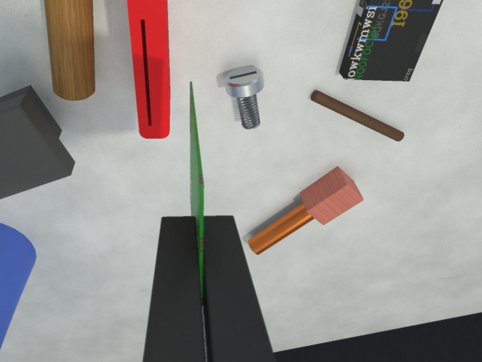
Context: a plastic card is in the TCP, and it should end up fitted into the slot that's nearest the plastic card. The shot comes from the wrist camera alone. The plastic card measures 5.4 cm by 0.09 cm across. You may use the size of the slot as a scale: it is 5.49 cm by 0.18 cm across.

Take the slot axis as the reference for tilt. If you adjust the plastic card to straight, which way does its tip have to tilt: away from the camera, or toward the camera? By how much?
Toward the camera, 11.3 degrees
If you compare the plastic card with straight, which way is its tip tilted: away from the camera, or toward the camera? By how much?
Away from the camera, 11.3 degrees
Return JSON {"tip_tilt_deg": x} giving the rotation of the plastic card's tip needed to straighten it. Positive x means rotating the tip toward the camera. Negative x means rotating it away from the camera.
{"tip_tilt_deg": 11.3}
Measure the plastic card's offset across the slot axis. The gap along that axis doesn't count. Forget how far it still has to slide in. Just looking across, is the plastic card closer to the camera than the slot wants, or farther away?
farther away
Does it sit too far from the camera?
Yes.
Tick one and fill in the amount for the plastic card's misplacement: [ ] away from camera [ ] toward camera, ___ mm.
Away from camera, 11 mm
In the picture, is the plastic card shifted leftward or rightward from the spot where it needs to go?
It's shifted rightward.
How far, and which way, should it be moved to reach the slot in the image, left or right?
21 mm left
